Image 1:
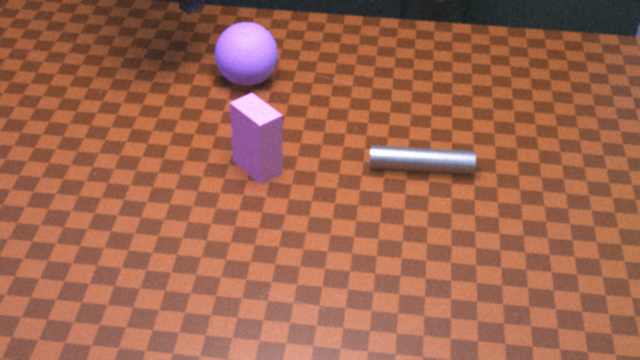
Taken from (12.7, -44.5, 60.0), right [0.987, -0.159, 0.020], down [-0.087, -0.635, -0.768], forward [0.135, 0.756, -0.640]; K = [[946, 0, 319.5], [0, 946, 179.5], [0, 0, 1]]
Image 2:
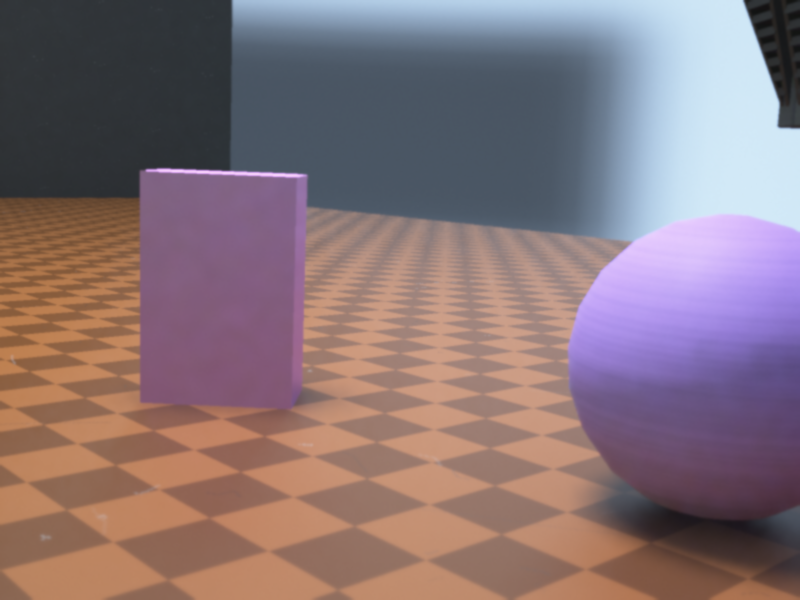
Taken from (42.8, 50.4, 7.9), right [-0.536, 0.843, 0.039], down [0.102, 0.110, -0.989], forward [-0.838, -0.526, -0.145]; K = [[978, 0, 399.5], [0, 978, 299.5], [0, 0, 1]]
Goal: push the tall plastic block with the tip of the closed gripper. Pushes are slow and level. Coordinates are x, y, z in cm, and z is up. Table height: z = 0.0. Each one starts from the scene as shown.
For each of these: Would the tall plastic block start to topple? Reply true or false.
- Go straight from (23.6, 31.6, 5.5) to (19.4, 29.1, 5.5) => true
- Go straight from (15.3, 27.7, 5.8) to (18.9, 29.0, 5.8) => true
